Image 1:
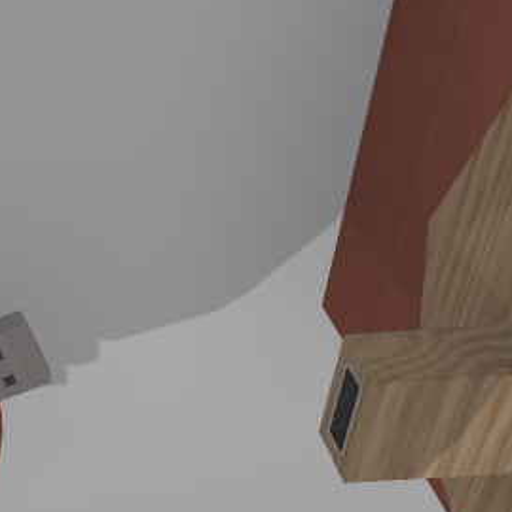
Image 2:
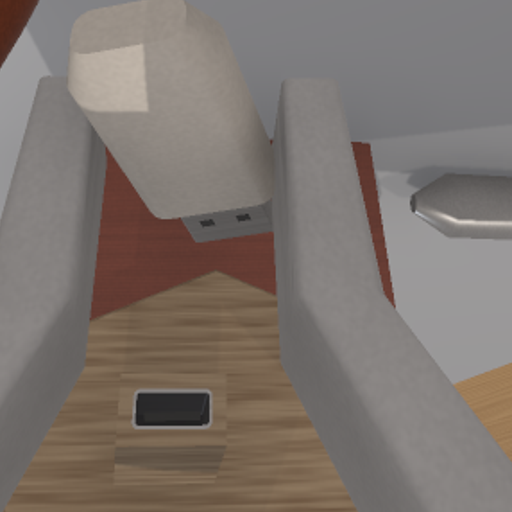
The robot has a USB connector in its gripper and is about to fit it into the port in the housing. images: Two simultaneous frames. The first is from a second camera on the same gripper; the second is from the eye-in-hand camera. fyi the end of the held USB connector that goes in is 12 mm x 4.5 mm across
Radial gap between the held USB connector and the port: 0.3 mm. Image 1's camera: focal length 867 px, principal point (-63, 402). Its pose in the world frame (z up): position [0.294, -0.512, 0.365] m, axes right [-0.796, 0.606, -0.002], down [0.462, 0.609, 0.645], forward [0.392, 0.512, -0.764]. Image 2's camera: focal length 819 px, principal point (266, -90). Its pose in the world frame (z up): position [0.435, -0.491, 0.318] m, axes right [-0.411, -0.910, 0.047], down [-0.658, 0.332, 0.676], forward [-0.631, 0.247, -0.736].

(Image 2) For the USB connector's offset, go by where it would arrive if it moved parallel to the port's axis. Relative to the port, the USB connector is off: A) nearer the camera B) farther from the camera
B

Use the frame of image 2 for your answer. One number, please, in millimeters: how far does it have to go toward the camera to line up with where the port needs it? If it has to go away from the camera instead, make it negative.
+13.0 mm

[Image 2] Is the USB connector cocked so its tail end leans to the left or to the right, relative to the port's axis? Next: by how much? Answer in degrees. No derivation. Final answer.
left, 20°

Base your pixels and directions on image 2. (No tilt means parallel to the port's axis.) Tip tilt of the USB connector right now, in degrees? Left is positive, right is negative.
-20°

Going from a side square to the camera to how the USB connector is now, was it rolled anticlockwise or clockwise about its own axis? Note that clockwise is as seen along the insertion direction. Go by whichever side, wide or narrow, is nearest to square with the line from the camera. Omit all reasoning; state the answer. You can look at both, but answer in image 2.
clockwise

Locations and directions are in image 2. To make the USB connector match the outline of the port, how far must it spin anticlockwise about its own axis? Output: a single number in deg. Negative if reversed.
0

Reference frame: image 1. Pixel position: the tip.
(36, 346)

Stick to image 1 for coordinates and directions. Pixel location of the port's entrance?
(344, 410)

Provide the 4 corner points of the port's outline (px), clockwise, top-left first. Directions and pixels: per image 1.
(347, 364), (360, 387), (341, 454), (329, 430)

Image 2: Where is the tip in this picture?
(234, 223)

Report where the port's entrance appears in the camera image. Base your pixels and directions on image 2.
(172, 408)

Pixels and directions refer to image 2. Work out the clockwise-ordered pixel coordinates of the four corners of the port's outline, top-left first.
(136, 392), (209, 392), (209, 425), (134, 426)

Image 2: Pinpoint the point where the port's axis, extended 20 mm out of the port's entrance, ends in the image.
(180, 366)

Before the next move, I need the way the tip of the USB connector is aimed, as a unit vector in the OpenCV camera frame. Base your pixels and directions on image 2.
[0.22, 0.71, 0.67]

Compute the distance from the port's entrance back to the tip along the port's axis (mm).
42.7 mm

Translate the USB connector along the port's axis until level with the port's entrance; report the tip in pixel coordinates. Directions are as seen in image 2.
(209, 335)

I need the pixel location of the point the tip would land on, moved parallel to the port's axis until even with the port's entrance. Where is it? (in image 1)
(324, 326)
